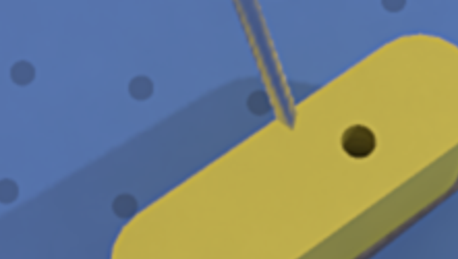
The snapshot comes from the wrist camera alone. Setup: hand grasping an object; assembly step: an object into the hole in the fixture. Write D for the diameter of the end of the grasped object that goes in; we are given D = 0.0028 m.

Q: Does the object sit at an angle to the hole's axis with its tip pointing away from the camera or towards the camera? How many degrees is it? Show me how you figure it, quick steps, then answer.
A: Tip at [292, 129]
20 mm back along its center line: [262, 47]
If it were straight, that would be at [288, 72]
The difference has a component of 25.8 px away from the camera
At about 8.21 px/mm, that's 25.8 / 8.21 = 3.1 mm
Its tail end leans asin(3.1 / 20) = 9° that way, so its tip points towards the camera
So: Towards, 9°
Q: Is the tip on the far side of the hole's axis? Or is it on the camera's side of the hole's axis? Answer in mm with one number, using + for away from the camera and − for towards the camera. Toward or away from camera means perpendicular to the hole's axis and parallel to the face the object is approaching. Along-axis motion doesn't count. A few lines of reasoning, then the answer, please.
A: Tip at [292, 129], hole at [358, 141]
Gap along the axis ≈ 20.8 mm
Pushed straight in, it lands at [295, 176]
Its miss has a component of 37.3 px towards the camera
Scale that way ≈ 6.53 px/mm
Offset = 37.3 / 6.53 = 5.7 mm
So: -5.7
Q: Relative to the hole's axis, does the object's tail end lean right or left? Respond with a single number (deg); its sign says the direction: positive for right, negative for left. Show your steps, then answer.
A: Tip at [292, 129]
20 mm back along its center line: [262, 47]
If it were straight, that would be at [288, 72]
The difference has a component of 27.2 px left
At about 8.79 px/mm, that's 27.2 / 8.79 = 3.1 mm
Its tail end leans asin(3.1 / 20) = 9° that way, so its tip points right
So: -9
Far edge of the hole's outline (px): [358, 124]
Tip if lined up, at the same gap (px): [363, 91]
